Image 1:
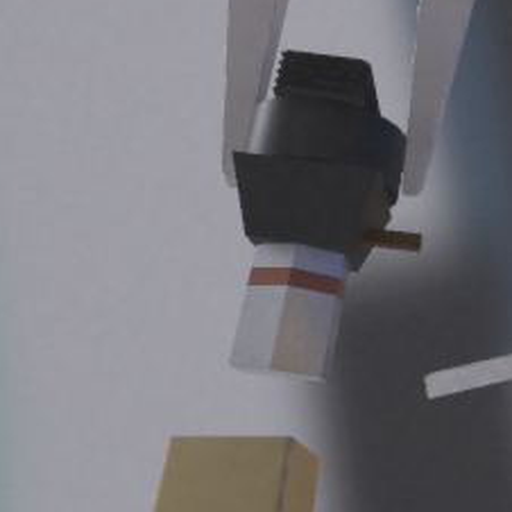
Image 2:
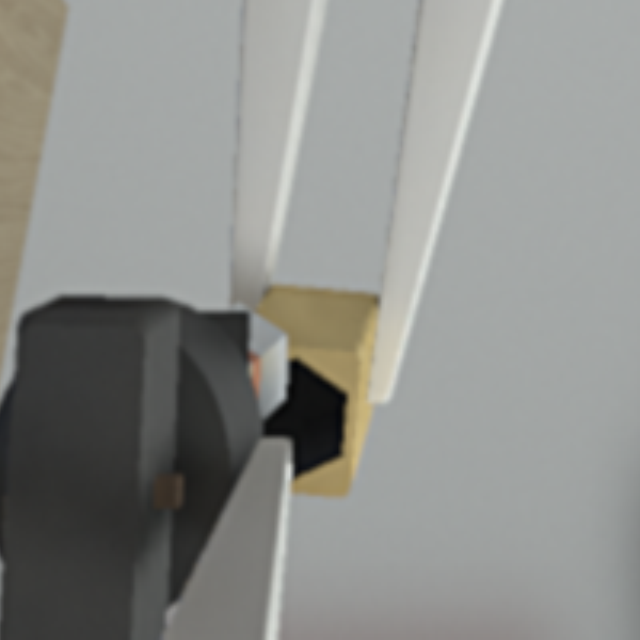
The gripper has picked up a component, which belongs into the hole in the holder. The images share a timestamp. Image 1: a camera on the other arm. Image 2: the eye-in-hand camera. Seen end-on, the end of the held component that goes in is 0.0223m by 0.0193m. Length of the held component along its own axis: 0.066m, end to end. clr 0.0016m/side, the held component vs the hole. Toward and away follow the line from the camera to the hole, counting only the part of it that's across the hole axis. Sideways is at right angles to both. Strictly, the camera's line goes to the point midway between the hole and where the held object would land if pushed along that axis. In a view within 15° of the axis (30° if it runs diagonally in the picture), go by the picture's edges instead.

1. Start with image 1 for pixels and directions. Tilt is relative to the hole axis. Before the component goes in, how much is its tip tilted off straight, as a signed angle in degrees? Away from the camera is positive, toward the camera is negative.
+10°
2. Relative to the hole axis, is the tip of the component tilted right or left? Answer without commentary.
left
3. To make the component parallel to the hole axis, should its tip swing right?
yes
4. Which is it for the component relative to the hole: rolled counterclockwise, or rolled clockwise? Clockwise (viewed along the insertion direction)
counterclockwise
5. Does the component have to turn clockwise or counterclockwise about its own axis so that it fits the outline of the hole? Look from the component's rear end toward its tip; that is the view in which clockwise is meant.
clockwise
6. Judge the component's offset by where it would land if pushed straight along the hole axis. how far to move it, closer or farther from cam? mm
farther, 18.2 mm
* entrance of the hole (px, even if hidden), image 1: (249, 449)
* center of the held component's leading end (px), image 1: (279, 374)
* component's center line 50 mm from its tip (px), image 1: (326, 156)
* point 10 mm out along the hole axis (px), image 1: (257, 402)
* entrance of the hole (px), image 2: (291, 420)
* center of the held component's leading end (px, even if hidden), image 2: (238, 362)
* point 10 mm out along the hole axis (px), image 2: (280, 445)
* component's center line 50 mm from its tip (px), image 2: (124, 456)
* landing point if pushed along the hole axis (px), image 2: (254, 335)
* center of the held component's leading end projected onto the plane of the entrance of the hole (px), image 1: (269, 434)
